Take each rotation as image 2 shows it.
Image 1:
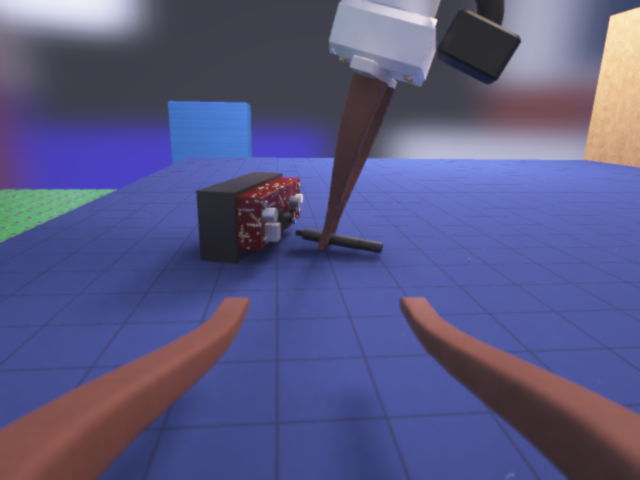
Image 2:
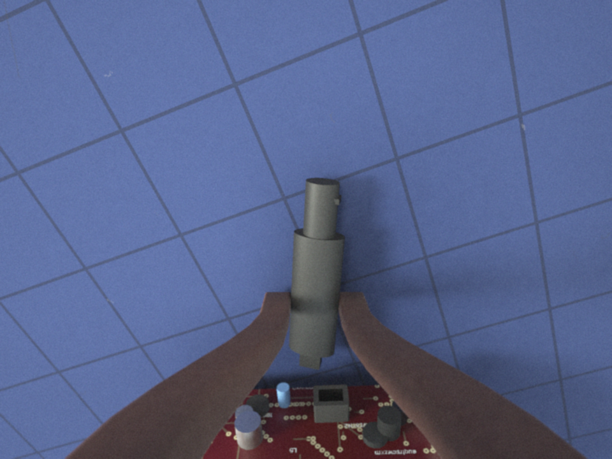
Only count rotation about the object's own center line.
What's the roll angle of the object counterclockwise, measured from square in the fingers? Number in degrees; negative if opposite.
-14
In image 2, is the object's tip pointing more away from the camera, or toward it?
away
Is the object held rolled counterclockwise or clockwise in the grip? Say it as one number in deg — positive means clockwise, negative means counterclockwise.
14
